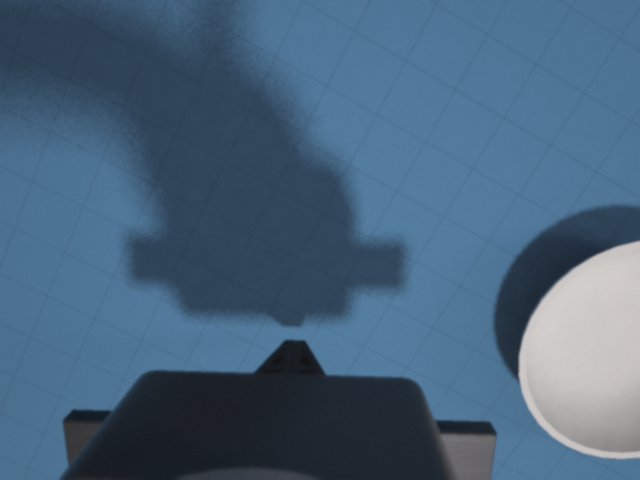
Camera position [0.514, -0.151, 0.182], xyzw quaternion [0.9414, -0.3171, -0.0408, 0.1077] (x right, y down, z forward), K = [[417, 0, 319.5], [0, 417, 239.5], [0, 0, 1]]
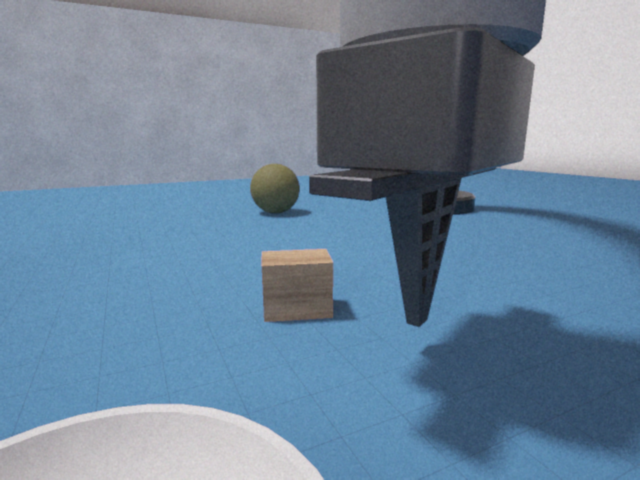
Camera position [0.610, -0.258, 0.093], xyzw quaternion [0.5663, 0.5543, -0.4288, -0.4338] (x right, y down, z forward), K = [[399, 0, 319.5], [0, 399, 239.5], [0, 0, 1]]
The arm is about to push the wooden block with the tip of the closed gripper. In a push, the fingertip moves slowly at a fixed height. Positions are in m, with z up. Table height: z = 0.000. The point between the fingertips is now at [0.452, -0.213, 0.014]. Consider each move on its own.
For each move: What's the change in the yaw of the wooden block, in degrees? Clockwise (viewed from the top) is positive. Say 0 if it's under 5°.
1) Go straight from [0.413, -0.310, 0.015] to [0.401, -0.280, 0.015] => 29
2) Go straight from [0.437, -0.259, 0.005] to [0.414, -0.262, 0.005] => -36
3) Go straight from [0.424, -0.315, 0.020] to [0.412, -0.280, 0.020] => 0
